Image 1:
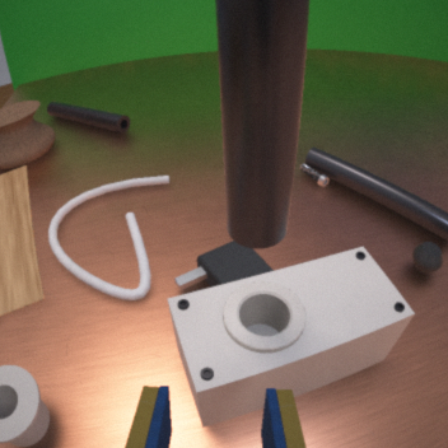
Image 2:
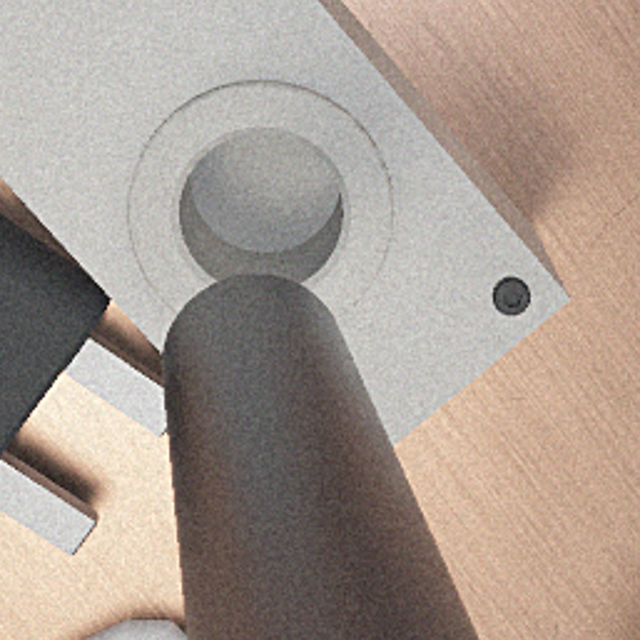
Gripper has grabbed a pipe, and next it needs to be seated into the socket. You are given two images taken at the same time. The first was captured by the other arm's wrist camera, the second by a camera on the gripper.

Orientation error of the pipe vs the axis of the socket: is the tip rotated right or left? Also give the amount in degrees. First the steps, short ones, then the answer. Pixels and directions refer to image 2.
Tip at (254, 362)
50 mm back along its center line: (303, 548)
If it were straight, that would be at (233, 554)
The difference has a component of 70.2 px right
At about 13.33 px/mm, that's 70.2 / 13.33 = 5.3 mm
Its rear end leans asin(5.3 / 50) = 6° that way, so its tip points left
Answer: 6° left

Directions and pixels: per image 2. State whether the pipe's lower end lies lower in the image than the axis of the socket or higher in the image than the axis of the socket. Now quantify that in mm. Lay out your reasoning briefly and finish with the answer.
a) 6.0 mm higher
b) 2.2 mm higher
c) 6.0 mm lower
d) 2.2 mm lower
Tip at (254, 362), socket at (261, 215)
Gap along the axis ≈ 42.7 mm
Pushed straight in, it lands at (265, 262)
Its miss has a component of 47.4 px down in the image
Scale that way ≈ 7.94 px/mm
Offset = 47.4 / 7.94 = 6.0 mm
Answer: c

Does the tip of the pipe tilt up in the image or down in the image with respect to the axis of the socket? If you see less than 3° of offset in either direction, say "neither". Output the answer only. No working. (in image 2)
neither

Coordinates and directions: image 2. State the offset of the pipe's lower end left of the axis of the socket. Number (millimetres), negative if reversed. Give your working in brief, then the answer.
Tip at (254, 362), socket at (261, 215)
Gap along the axis ≈ 42.7 mm
Pushed straight in, it lands at (265, 262)
Its miss has a component of 2.8 px right
Scale that way ≈ 8.16 px/mm
Offset = 2.8 / 8.16 = 0.3 mm
Answer: -0.3

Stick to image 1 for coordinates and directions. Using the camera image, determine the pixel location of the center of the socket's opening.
(264, 312)

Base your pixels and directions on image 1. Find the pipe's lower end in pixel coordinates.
(257, 225)

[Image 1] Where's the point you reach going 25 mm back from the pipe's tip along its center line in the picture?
(259, 159)

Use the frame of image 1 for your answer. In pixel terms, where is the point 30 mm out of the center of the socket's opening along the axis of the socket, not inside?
(272, 258)

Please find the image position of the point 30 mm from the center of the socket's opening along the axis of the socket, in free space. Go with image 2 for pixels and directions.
(253, 274)

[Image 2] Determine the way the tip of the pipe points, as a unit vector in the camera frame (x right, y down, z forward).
[-0.19, -0.17, 0.97]

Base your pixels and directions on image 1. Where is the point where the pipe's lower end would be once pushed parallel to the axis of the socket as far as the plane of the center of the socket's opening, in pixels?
(250, 309)

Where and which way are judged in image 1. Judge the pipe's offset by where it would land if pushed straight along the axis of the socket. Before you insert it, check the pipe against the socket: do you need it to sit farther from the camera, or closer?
Closer

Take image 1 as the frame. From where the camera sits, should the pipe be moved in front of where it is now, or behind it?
in front
